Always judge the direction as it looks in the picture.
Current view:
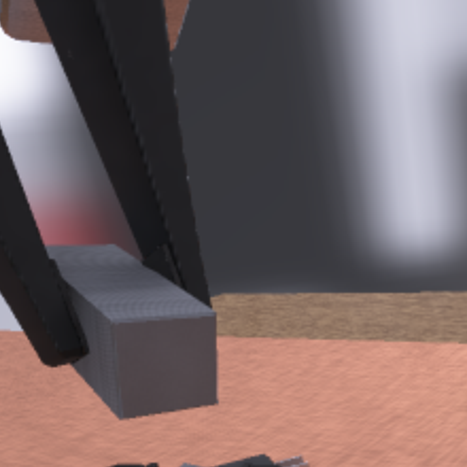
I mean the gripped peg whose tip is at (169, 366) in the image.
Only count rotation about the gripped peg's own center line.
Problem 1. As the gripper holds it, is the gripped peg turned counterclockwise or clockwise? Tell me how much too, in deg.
clockwise, 5°
